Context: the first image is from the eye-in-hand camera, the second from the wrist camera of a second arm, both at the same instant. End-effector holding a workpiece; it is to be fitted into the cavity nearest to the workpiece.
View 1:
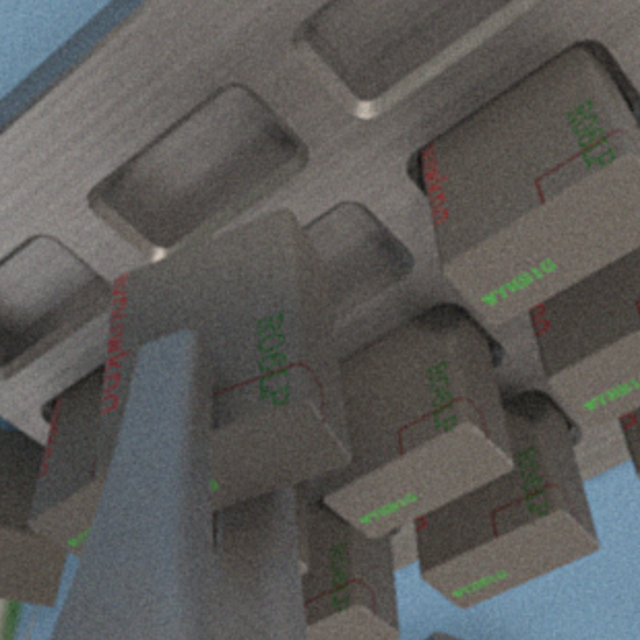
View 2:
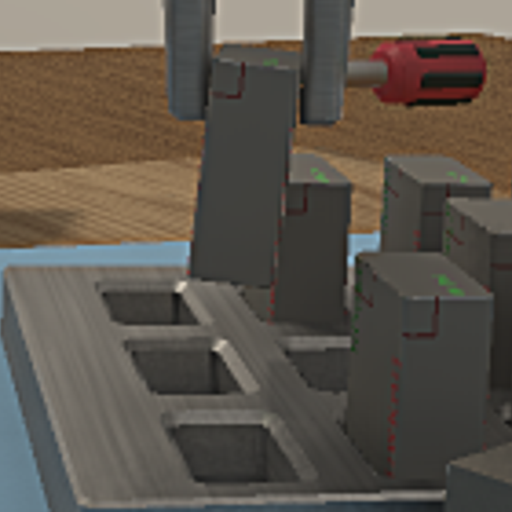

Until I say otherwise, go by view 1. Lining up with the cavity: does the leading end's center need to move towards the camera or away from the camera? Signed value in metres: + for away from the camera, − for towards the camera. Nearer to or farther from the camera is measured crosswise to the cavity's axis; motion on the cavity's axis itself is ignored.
-0.0049
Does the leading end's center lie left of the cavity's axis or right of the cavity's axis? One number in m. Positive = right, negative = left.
+0.0048
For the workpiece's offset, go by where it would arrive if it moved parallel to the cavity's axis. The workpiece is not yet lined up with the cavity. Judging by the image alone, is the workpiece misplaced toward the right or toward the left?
Toward the right
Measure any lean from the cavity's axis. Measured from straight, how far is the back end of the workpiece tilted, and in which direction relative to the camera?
2°, away from the camera
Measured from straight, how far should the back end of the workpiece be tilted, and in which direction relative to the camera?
2°, toward the camera
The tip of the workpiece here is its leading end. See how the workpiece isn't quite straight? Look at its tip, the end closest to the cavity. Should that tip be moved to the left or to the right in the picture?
Right
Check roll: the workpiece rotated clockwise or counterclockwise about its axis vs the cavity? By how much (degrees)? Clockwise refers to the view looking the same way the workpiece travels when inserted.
14° clockwise
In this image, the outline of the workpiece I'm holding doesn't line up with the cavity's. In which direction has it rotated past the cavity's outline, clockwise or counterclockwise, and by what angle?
Clockwise, 14°.
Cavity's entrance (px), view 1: (196, 179)
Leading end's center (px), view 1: (220, 275)
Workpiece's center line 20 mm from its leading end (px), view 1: (221, 376)
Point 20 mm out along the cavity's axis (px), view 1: (187, 259)
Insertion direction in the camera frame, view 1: [0.01, -0.65, 0.76]
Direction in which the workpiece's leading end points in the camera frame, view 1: [-0.04, -0.68, 0.73]
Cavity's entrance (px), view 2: (188, 364)
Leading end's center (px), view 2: (234, 266)
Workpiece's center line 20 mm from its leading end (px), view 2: (249, 147)
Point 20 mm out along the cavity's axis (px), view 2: (194, 246)
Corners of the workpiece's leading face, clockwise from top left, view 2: (200, 245), (279, 255), (272, 290), (185, 279)
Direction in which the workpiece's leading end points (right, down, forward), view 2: [-0.13, 0.99, 0.10]
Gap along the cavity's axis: 0.0167 m
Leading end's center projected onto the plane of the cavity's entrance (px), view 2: (229, 364)
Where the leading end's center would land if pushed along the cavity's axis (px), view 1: (225, 208)
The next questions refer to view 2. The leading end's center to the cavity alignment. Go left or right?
Left
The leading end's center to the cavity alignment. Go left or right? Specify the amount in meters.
0.0068 m left
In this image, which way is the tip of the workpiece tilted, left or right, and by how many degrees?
Left, 4 degrees
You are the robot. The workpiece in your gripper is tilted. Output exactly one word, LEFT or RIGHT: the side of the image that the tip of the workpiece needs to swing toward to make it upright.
RIGHT
